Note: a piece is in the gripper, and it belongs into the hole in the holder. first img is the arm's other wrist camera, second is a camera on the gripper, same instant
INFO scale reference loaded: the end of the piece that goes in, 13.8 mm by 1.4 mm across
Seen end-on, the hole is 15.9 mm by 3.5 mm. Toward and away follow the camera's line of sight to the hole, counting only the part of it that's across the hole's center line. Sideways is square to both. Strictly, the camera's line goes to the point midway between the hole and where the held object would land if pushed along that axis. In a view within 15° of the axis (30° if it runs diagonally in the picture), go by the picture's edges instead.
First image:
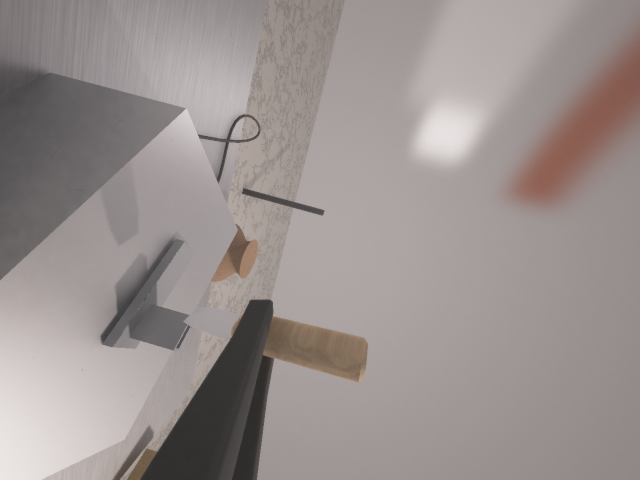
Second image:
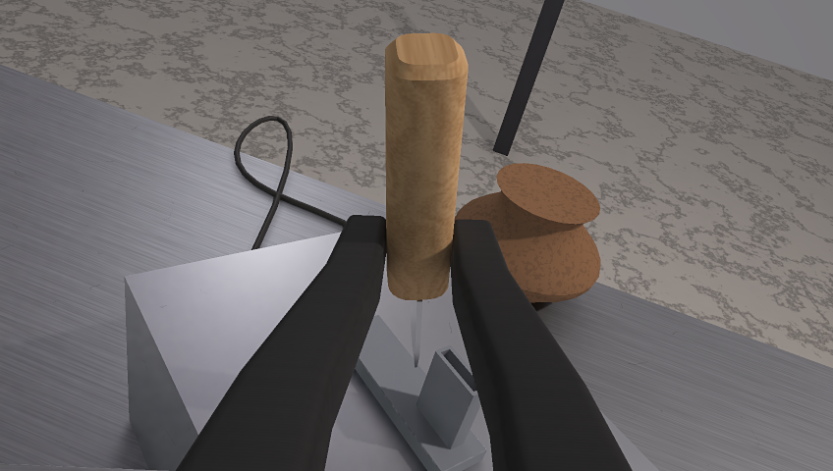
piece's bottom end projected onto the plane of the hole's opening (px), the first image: (185,313)
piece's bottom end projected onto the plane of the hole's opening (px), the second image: (411,359)
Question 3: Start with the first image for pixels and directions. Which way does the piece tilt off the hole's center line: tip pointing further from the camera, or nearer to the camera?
further
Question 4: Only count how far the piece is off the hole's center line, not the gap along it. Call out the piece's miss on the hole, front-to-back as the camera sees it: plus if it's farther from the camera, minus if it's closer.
-12 mm
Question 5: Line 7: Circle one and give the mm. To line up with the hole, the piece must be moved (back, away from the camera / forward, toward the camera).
Back, away from the camera, 12 mm
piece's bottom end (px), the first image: (190,314)
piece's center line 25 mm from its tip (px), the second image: (416,294)
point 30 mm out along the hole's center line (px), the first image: (236,347)
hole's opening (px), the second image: (461,369)
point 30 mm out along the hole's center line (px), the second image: (492,292)
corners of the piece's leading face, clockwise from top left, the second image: (411,337), (413,337), (417,367), (414,367)
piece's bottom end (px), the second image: (414,352)
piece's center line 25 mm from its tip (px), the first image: (230,325)
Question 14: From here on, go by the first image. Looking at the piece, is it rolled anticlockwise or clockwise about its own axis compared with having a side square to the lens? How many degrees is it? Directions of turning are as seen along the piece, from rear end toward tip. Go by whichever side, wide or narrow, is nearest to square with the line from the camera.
32° clockwise
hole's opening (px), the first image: (185,333)
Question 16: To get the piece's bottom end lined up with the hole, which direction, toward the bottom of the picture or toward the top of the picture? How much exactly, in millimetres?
9 mm down
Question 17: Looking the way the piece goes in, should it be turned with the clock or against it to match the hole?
Against it
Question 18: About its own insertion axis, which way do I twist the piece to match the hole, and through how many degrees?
Counterclockwise, through 29 degrees.
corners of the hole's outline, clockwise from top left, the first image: (191,318), (194,319), (178,348), (175,348)
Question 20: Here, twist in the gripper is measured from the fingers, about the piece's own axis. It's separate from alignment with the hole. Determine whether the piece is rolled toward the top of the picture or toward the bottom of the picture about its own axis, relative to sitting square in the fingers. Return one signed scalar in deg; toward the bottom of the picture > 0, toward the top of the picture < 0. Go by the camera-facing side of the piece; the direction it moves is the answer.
7
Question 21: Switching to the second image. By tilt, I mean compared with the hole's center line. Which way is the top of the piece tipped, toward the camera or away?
toward
